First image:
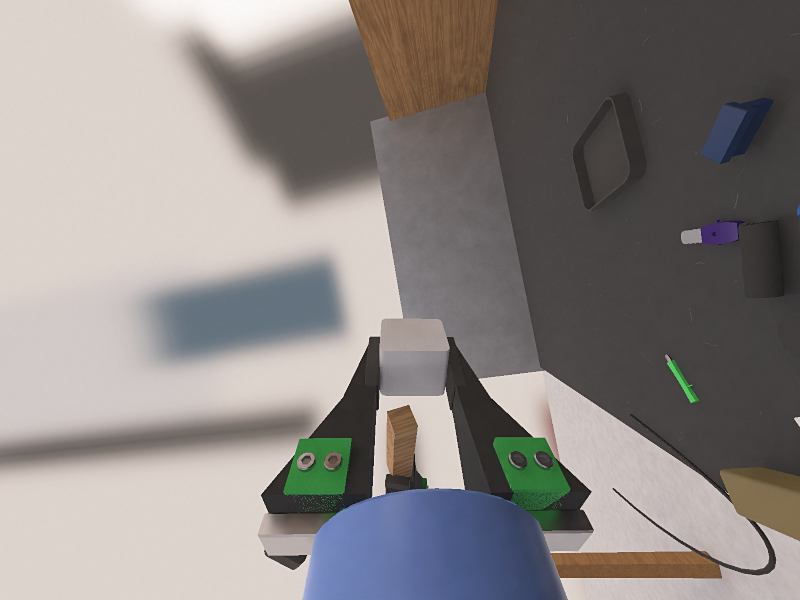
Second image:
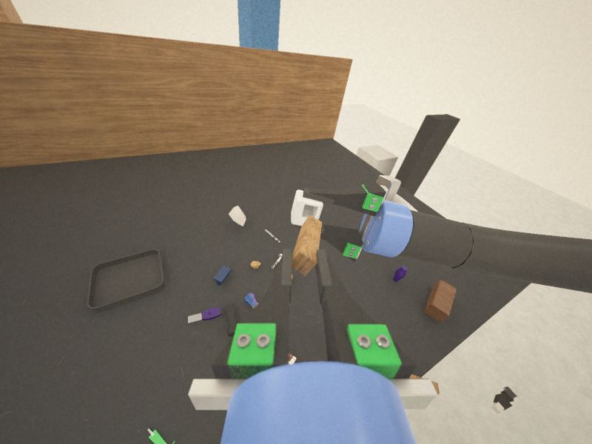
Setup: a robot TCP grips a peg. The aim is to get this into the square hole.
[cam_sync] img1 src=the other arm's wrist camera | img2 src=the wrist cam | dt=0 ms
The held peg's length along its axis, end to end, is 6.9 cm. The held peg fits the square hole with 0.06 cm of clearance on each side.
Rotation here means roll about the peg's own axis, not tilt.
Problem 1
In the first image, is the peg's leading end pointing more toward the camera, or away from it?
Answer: Toward
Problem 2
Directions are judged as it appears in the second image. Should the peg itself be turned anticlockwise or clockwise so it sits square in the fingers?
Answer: Anticlockwise
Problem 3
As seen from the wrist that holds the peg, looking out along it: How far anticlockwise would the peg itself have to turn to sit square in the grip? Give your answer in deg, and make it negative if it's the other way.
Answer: 30
